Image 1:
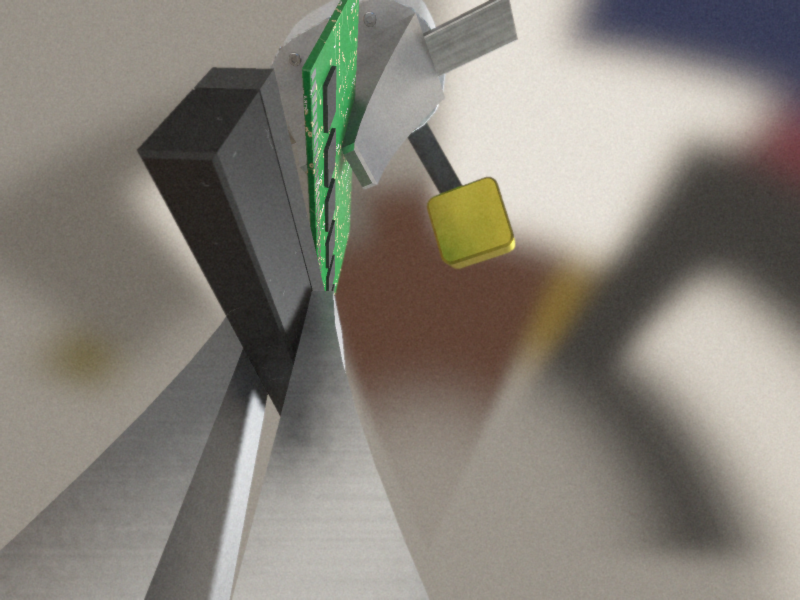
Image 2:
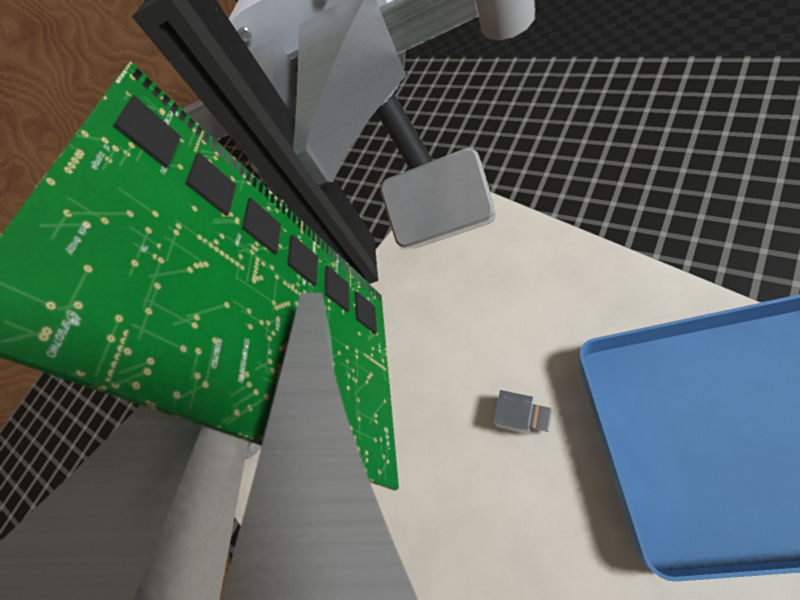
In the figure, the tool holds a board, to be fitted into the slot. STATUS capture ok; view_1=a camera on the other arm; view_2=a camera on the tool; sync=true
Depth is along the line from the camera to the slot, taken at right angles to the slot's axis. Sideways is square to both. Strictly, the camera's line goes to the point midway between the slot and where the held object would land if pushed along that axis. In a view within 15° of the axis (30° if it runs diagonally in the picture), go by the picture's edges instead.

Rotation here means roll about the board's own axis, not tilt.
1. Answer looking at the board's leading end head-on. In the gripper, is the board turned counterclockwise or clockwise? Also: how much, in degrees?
Clockwise, 31 degrees
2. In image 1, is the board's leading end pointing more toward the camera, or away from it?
Toward
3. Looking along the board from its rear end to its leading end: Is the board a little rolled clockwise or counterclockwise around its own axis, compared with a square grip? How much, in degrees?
Counterclockwise, 31 degrees
